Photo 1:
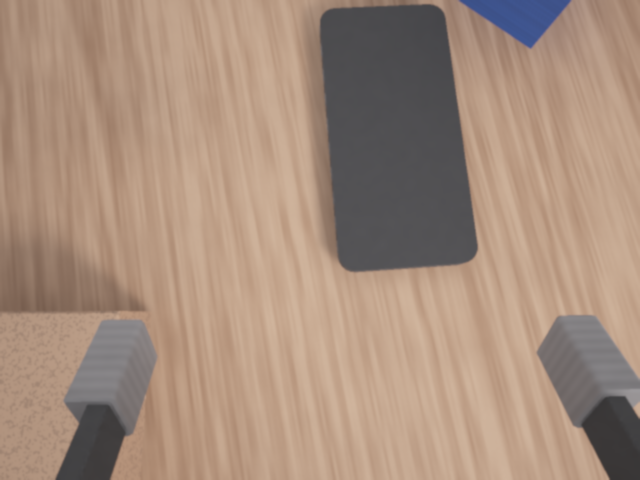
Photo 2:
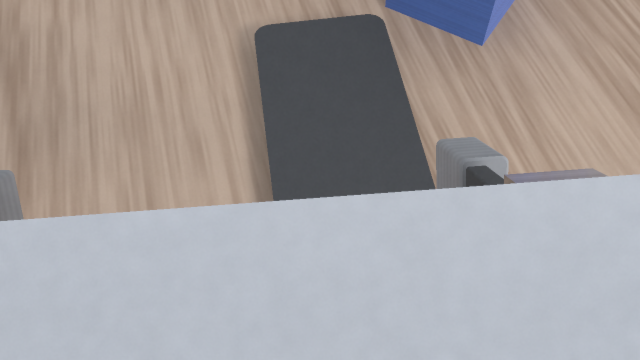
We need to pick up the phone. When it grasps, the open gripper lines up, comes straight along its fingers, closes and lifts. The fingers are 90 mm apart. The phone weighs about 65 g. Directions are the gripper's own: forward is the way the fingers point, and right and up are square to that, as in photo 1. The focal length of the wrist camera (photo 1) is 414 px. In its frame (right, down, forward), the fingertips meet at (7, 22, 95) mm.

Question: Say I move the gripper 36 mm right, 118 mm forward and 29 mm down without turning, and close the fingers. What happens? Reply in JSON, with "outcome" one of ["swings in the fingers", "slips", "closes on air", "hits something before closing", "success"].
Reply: {"outcome": "success"}
